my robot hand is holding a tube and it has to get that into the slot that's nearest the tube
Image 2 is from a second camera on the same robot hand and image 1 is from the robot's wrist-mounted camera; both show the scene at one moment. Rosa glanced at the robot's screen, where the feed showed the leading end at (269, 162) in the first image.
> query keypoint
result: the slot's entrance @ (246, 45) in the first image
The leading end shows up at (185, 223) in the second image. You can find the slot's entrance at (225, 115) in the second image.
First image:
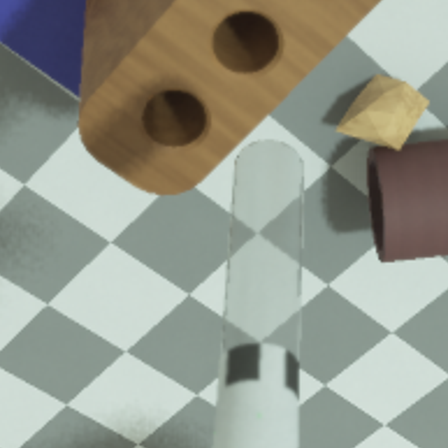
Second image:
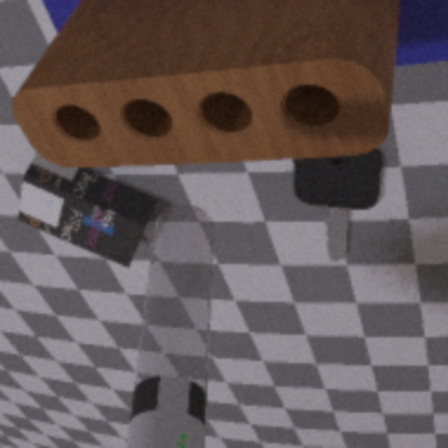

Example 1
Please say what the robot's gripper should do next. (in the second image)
Tilt the tube's tail end 11° left and 11° away from the camera, pivoting on its leading end. Move the tube 2.7 mm away from the camera. Then guide it straight in.
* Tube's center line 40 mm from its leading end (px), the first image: (258, 394)
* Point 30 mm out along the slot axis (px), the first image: (262, 141)
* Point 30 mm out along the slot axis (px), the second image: (185, 225)
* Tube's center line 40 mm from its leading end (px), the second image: (168, 421)
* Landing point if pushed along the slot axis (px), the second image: (228, 105)
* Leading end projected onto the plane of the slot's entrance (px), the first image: (251, 59)

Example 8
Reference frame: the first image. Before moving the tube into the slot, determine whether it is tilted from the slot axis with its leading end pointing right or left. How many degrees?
Right, 9°

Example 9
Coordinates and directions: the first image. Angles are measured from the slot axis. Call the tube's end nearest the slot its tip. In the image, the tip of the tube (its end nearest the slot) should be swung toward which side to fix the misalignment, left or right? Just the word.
left
